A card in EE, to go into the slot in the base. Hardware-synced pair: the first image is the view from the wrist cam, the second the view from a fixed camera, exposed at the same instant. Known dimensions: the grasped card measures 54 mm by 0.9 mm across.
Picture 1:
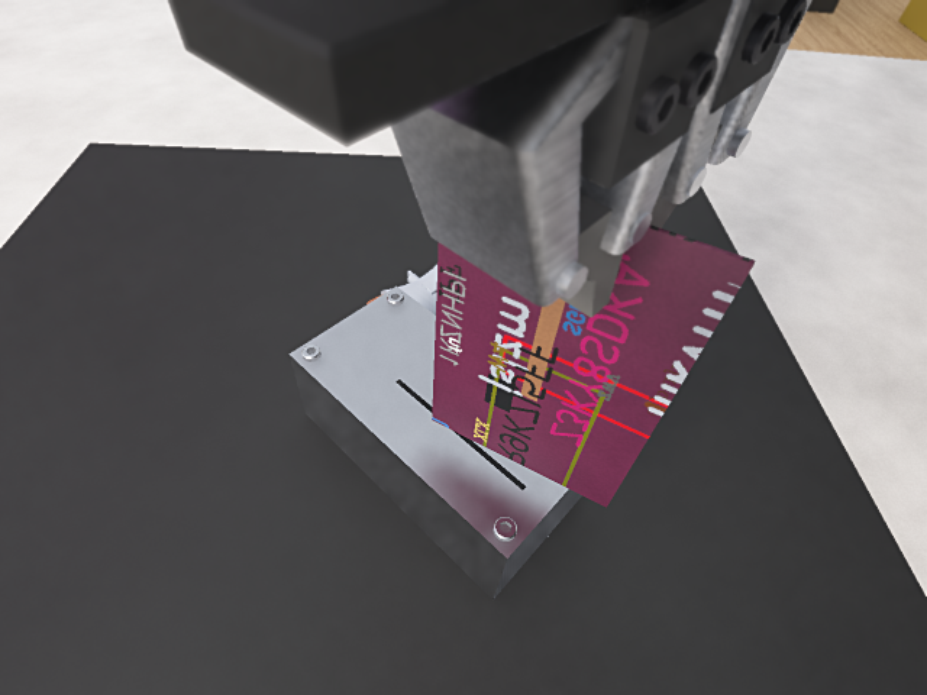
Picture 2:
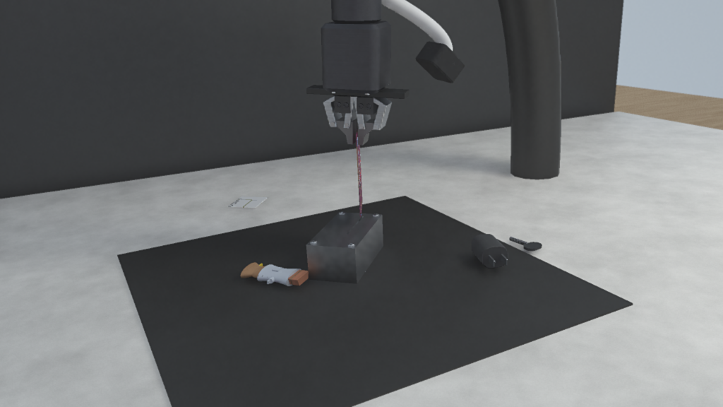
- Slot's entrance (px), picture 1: (456, 430)
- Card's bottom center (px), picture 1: (515, 460)
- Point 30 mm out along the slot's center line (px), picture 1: (462, 372)
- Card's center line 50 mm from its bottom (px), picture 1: (546, 345)
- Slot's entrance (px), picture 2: (355, 224)
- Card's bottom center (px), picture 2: (361, 208)
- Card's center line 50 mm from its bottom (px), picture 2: (359, 163)
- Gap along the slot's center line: 10.2 mm
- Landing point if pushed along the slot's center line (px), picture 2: (361, 217)
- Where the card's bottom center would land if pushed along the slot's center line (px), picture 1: (510, 477)
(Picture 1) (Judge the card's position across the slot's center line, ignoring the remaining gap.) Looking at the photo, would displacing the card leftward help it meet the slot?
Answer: Yes
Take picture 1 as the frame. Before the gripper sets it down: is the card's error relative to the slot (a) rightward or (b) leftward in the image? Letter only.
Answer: a
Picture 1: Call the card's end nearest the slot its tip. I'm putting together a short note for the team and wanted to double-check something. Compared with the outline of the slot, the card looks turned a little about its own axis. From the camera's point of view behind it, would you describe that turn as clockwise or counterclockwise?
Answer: Counterclockwise
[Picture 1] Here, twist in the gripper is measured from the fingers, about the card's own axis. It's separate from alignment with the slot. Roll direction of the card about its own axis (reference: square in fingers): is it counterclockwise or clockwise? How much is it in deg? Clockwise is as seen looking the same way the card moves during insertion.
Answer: Counterclockwise, 16°
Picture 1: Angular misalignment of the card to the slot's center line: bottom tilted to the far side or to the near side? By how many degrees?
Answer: 0°
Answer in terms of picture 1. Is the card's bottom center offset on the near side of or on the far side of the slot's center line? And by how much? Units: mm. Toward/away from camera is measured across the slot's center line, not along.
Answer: Near side, 12.2 mm
